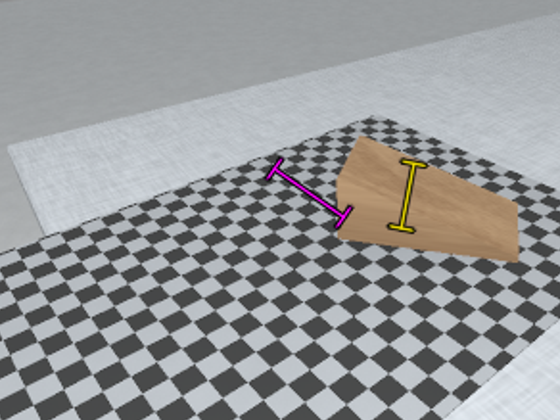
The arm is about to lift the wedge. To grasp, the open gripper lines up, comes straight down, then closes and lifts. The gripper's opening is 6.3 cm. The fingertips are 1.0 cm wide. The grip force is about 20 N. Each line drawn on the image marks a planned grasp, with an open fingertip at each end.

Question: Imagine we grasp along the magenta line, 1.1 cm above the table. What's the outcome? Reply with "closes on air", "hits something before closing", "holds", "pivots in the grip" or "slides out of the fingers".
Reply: hits something before closing
